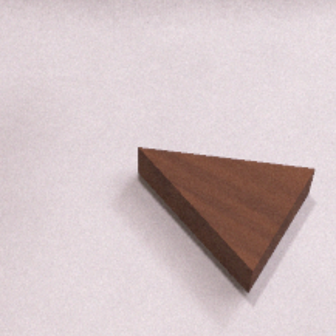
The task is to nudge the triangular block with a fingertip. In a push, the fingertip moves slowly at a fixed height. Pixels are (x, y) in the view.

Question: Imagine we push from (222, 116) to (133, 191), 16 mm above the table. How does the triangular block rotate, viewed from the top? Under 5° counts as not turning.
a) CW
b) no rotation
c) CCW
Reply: c
